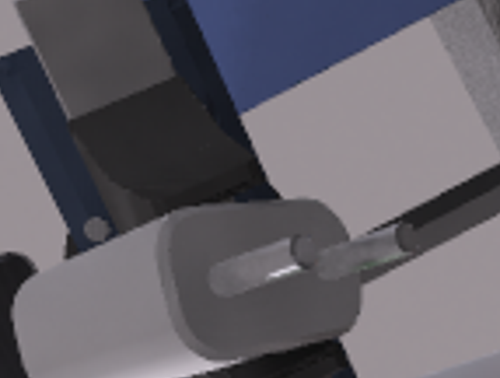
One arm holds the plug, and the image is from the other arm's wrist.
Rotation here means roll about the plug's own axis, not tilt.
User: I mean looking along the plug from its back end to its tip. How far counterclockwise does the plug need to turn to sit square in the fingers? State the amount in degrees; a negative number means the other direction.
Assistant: -15
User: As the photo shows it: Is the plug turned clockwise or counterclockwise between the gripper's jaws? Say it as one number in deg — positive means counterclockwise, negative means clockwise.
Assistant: -15
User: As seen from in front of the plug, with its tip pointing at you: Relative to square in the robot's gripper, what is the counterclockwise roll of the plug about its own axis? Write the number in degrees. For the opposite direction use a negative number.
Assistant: -15
